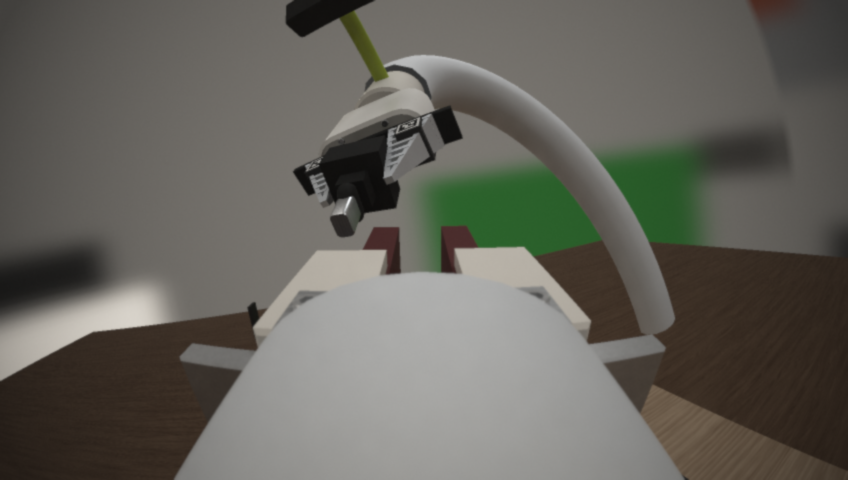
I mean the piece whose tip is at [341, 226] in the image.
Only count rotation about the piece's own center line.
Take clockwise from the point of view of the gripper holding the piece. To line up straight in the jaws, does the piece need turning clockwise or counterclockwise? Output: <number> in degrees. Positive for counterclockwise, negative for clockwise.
-10
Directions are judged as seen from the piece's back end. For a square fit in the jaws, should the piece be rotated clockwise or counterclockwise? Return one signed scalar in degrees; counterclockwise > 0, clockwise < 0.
-10
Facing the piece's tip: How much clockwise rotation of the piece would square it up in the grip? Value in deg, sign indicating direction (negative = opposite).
-10
